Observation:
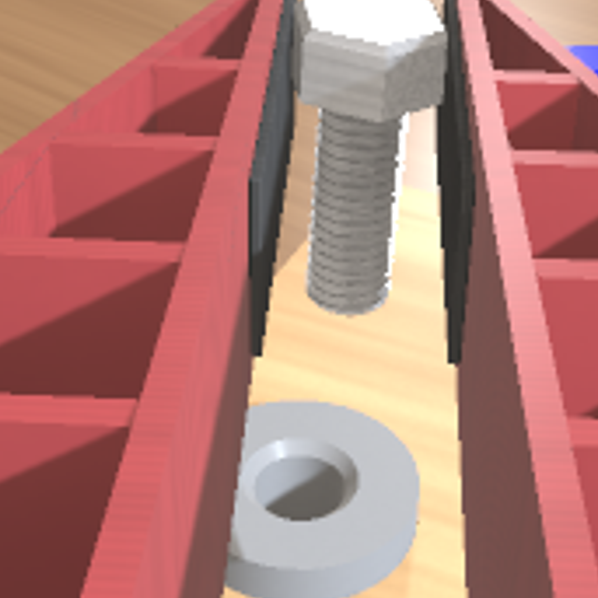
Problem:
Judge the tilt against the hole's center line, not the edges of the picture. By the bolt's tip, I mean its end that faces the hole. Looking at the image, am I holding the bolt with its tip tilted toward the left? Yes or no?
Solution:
Yes
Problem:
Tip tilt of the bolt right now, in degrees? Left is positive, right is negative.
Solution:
+1.8°
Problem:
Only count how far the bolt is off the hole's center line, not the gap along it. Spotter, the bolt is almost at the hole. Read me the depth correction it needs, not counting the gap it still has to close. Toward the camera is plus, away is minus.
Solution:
+6 mm
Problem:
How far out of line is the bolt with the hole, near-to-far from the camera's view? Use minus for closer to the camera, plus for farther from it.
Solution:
+6 mm
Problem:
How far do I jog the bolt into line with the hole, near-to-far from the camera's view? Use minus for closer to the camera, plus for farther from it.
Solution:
-6 mm
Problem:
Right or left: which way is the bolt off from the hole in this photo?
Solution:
It's off to the right.
